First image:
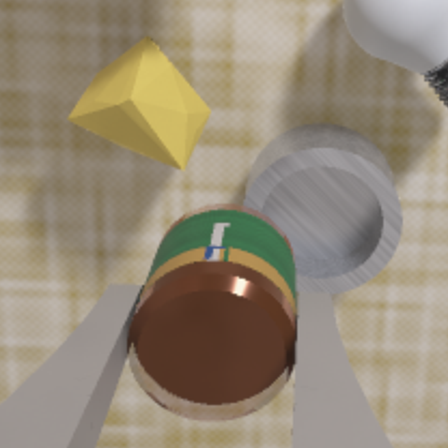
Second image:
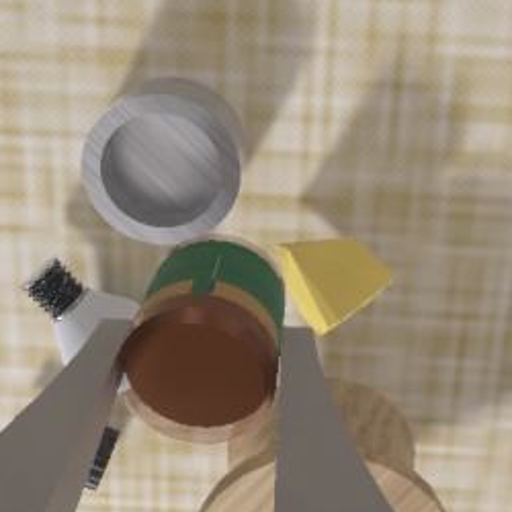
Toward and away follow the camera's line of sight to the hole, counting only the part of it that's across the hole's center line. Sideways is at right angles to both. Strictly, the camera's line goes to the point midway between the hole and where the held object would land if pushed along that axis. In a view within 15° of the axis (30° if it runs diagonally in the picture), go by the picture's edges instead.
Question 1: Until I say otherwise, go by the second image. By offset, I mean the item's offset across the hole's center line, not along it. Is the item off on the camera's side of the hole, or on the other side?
the other side
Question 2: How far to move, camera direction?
3.2 mm toward the camera.
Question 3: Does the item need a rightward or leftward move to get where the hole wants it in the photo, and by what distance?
Leftward, 23.8 mm
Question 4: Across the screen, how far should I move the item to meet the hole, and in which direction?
23.8 mm to the left
